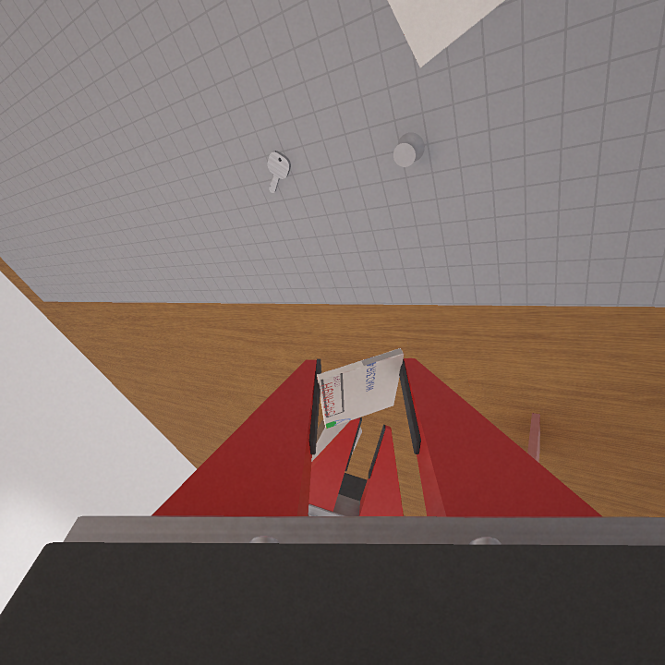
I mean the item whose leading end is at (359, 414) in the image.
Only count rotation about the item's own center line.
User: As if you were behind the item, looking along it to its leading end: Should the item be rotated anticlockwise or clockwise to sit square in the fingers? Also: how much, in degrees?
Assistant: clockwise, 20°
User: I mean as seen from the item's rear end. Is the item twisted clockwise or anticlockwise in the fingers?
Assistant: anticlockwise
